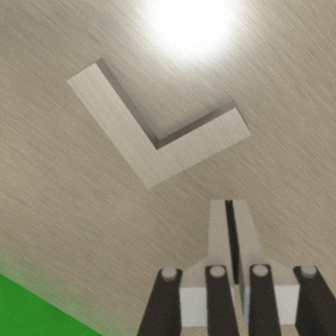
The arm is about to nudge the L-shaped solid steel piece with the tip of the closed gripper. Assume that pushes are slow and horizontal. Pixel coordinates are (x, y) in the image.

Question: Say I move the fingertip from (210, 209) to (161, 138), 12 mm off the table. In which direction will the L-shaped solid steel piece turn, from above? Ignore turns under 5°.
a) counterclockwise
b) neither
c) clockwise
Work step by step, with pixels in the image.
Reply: In the image, it goes mostly up.
The center of mass is at (157, 130).
The push's line passes through the center of mass.
Pushing up, through the center of mass, slides it with almost no turn.
Answer: b
